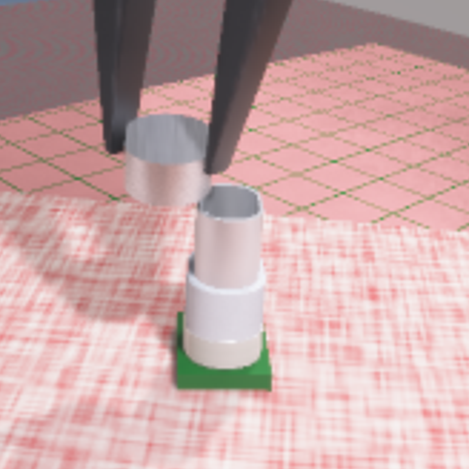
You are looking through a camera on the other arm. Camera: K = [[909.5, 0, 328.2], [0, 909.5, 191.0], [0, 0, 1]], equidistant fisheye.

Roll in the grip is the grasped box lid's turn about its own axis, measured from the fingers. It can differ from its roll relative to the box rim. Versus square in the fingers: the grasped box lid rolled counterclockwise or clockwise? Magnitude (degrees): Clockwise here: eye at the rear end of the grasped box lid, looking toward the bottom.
27° counterclockwise
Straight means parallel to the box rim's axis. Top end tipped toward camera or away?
toward
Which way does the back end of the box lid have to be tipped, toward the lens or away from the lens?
Away from the lens
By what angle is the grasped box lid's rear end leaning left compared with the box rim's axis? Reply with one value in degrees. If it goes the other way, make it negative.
0
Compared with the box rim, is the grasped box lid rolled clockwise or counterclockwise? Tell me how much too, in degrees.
1° counterclockwise
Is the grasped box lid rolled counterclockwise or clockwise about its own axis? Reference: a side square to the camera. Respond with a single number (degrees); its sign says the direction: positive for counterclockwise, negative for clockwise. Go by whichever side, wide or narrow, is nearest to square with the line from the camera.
1
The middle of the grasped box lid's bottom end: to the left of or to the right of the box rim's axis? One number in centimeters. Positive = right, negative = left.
-1.91
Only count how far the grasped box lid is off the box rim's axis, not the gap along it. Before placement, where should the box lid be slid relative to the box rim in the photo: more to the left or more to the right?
It should be slid more to the right.
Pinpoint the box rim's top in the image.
[229, 201]
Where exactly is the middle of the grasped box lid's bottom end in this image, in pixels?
[167, 178]
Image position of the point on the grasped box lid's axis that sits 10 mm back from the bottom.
[168, 148]
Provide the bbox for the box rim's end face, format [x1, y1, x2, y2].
[196, 183, 263, 221]
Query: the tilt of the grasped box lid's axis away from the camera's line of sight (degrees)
62
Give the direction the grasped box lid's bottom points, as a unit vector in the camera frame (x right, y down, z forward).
[-0.11, 0.87, 0.47]
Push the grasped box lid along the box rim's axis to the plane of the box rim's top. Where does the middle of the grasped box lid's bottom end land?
[166, 198]
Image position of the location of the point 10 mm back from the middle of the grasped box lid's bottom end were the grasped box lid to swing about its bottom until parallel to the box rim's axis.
[168, 147]
